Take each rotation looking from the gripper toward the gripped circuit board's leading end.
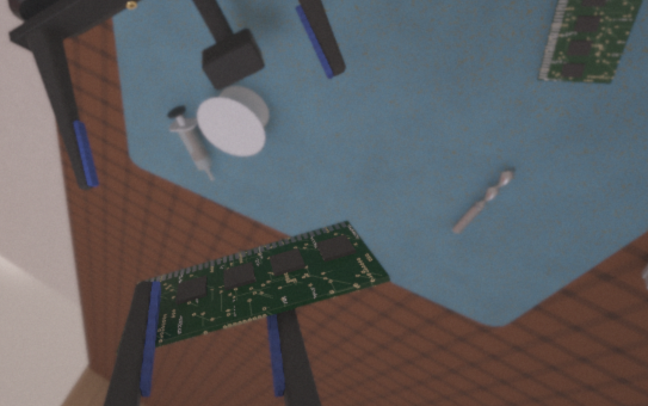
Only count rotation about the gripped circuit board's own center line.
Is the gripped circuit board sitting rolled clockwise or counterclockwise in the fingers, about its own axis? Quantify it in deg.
18 degrees counterclockwise
